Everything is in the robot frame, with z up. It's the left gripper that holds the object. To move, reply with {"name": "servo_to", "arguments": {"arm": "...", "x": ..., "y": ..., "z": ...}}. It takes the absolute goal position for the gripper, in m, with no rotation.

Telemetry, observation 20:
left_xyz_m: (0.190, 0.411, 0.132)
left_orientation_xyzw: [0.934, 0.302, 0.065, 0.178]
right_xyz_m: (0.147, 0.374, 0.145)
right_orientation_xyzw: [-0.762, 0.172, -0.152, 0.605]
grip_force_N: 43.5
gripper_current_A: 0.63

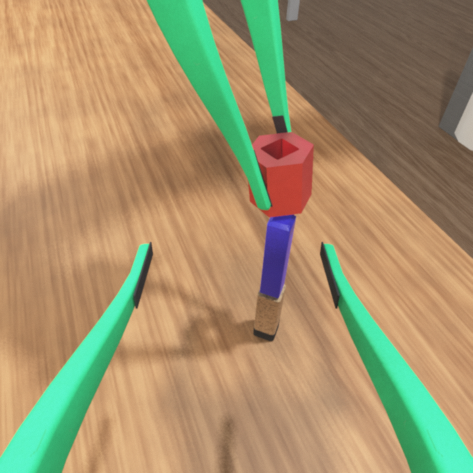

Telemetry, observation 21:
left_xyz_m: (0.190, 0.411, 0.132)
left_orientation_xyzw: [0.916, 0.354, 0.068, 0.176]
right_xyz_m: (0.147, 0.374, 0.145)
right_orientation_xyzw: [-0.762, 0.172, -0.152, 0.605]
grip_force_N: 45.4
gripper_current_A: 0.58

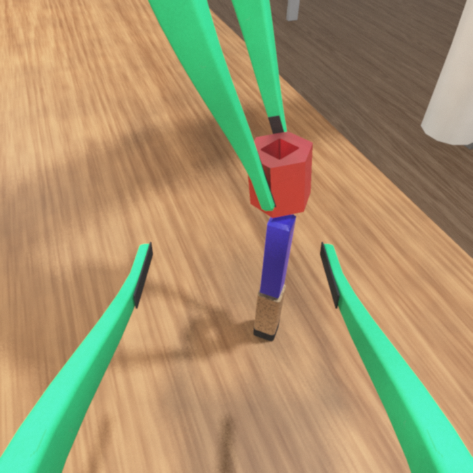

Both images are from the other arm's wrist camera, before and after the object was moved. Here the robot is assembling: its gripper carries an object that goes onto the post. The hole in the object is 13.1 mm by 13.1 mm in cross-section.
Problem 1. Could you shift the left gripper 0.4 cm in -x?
{"name": "servo_to", "arguments": {"arm": "left", "x": 0.186, "y": 0.411, "z": 0.132}}
